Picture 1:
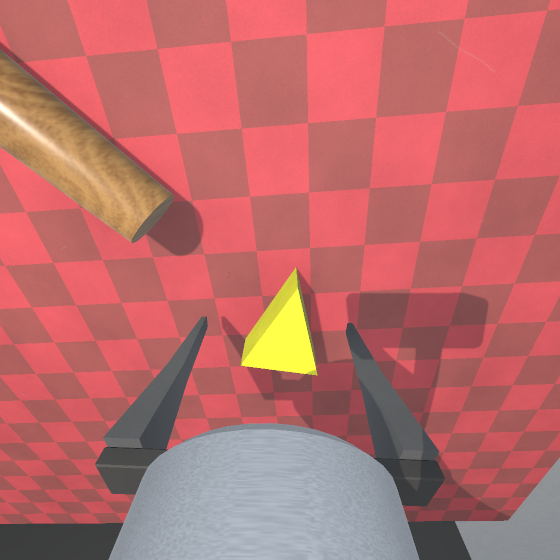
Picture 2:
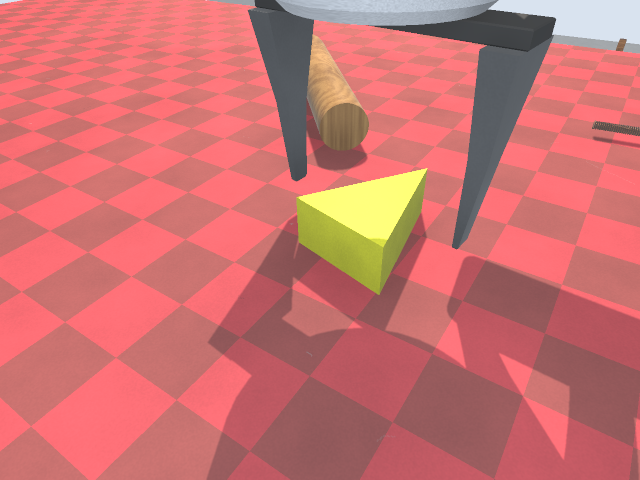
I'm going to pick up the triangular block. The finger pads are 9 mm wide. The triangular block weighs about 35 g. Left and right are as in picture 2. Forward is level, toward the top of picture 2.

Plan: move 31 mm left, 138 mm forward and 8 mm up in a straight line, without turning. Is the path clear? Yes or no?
No
